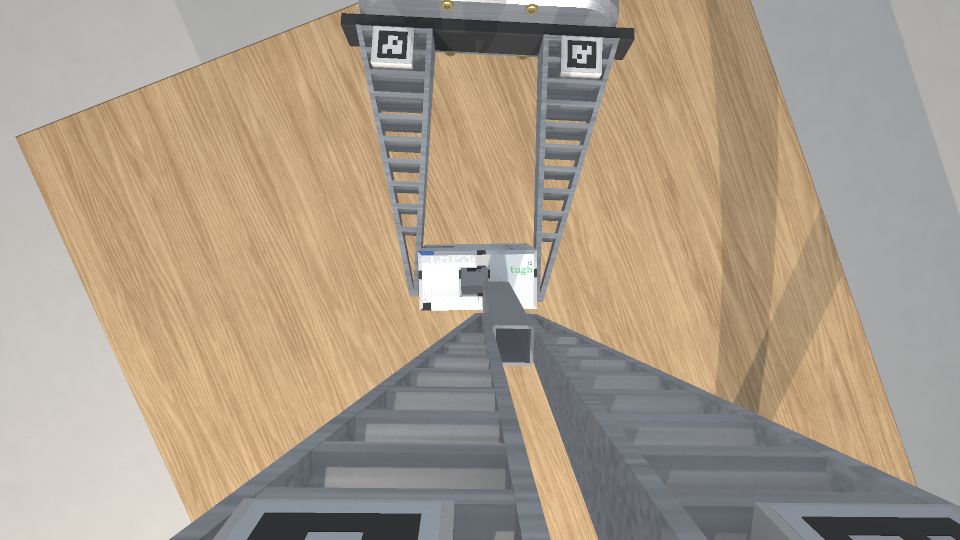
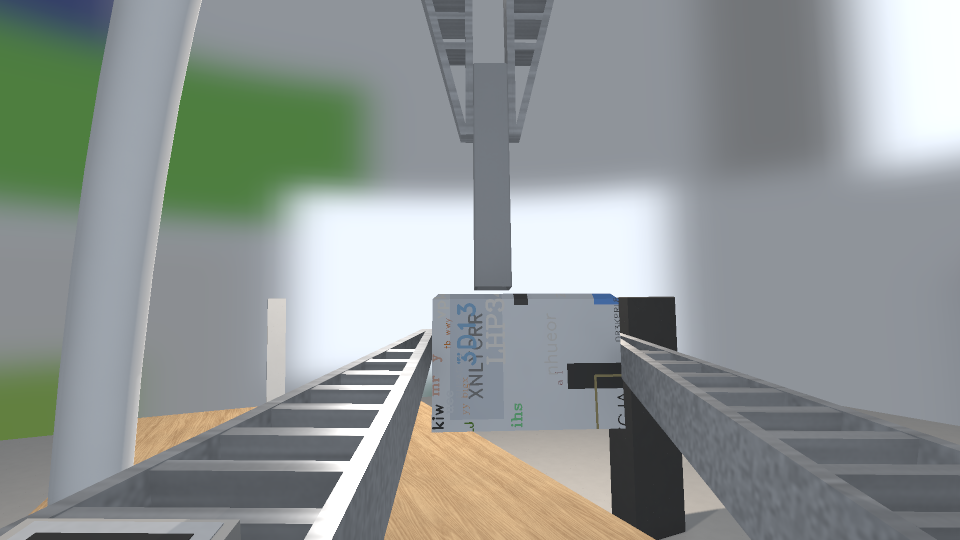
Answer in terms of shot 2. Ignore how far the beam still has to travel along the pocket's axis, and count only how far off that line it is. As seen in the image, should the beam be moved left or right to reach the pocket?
Right
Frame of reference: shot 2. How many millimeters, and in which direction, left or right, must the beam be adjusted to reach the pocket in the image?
8.5 mm, right
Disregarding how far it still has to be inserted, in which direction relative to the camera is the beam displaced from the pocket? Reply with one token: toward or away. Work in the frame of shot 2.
away
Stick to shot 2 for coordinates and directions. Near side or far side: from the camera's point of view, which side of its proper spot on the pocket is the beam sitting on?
Far side
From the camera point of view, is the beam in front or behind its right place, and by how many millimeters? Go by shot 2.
Behind, 3.7 mm
